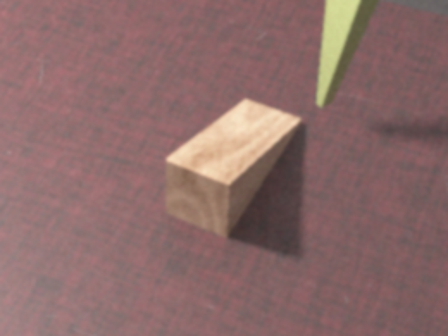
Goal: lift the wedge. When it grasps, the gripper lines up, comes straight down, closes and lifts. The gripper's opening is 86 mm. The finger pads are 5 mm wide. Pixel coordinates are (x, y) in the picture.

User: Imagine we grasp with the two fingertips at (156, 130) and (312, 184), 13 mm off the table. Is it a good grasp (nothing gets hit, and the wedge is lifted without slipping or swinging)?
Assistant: Yes.
